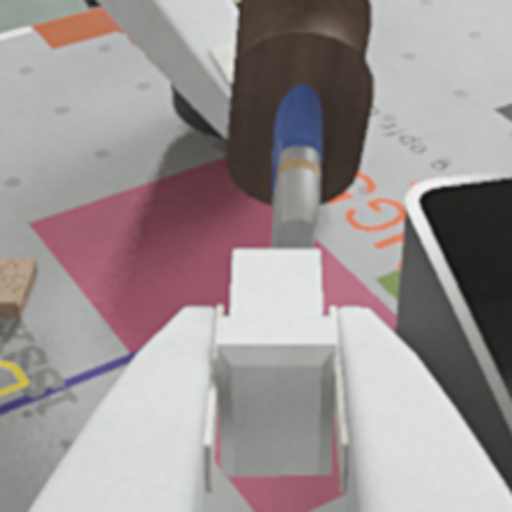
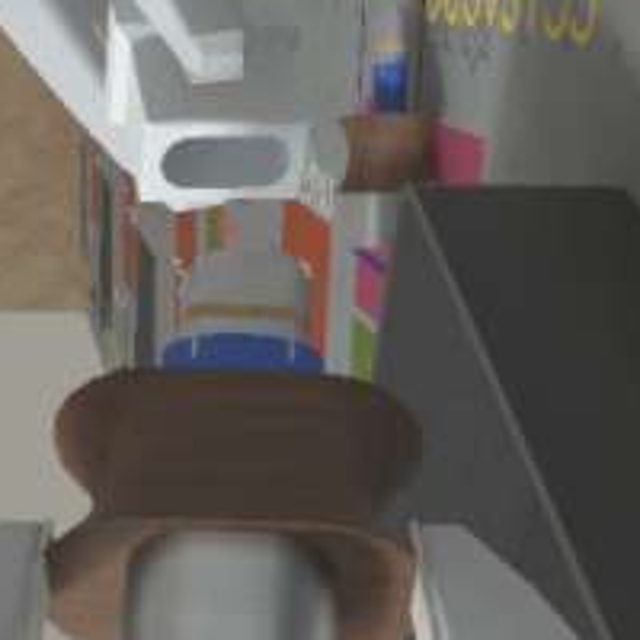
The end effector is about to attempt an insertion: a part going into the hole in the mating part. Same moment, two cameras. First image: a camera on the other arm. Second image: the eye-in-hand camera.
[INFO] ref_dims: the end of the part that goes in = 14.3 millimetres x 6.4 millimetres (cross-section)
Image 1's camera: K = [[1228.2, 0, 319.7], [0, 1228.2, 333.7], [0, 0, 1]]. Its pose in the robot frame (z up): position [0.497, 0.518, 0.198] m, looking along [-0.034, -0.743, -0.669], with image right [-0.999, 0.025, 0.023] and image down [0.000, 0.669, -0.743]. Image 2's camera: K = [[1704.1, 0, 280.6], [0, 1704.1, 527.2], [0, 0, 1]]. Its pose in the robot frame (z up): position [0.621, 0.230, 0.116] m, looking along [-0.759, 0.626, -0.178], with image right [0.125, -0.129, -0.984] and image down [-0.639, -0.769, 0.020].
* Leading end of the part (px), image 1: (294, 245)
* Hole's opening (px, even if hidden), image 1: (276, 305)
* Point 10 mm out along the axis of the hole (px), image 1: (276, 264)
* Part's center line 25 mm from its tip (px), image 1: (297, 133)
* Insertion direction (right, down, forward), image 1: [0.03, 0.63, -0.78]
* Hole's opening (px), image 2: (226, 162)
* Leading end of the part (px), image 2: (247, 267)
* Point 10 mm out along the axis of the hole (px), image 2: (241, 219)
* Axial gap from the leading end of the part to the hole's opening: 15.1 mm
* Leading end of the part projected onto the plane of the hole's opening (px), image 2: (225, 180)
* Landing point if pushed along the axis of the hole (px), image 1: (295, 306)
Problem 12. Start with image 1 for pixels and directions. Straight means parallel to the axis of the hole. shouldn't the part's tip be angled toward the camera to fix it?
yes
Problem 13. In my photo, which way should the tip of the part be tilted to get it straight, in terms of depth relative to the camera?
Toward the camera
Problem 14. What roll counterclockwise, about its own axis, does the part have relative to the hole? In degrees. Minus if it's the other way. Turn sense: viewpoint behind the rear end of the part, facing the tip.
6
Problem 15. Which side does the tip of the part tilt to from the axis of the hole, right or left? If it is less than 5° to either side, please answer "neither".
neither
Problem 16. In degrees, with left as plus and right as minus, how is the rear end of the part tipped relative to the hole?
-2°
